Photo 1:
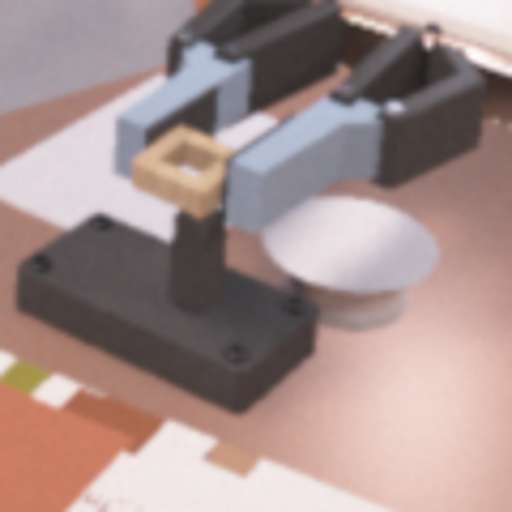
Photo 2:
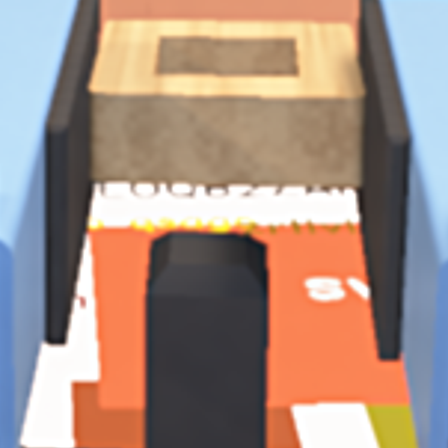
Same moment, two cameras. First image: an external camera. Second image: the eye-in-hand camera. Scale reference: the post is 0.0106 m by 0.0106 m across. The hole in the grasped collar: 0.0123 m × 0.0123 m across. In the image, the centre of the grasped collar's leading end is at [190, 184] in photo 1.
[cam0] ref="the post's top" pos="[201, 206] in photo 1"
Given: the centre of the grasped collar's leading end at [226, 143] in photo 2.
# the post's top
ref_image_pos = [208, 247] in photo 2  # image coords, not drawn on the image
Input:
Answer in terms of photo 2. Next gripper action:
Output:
Tilt the grasped collar's tail end 3.4 degrees toward the camera, pivoting on its lower end. Shift the grasped collar 1.4 mm left and 4.2 mm toward the camera. Then push it straight on.
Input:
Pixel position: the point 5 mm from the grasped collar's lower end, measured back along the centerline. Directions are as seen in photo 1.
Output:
[190, 168]
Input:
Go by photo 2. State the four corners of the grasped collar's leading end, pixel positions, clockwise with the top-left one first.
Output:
[107, 101], [348, 106], [363, 191], [88, 184]
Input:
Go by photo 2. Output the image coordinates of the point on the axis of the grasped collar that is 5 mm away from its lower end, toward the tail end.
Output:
[226, 88]
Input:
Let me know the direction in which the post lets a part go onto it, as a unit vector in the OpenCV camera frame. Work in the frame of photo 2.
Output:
[0.00, 0.97, 0.25]
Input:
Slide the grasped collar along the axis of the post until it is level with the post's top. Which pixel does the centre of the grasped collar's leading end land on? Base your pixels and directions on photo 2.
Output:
[224, 227]
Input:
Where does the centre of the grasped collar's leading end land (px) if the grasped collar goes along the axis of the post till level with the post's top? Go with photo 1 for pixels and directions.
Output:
[188, 211]
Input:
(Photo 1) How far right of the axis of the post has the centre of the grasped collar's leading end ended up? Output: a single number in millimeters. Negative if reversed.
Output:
-3.4
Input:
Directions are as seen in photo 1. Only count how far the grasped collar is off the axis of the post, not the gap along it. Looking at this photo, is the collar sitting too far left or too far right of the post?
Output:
It's sitting too far left.
